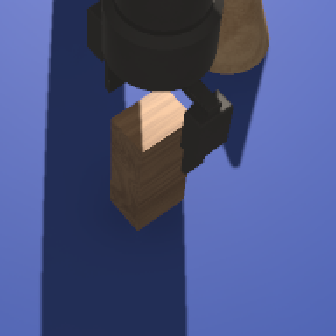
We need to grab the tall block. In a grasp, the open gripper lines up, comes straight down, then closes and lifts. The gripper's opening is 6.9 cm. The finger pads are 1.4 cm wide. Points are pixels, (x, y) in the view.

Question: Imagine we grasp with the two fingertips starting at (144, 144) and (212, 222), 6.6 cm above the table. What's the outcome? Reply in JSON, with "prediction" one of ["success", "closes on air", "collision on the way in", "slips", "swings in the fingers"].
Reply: {"prediction": "collision on the way in"}
